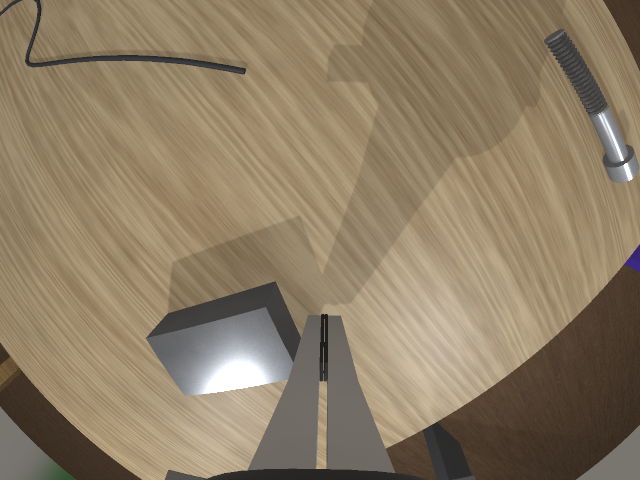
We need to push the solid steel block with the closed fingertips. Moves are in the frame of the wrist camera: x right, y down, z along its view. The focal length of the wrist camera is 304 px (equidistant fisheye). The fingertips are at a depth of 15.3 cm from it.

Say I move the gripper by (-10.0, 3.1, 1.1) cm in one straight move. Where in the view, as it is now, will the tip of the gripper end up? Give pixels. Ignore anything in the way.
(164, 357)

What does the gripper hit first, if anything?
The solid steel block

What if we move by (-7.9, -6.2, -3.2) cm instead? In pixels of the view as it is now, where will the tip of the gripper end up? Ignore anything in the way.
(149, 197)

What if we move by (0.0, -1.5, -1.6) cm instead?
(324, 301)

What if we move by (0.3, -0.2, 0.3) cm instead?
(329, 319)
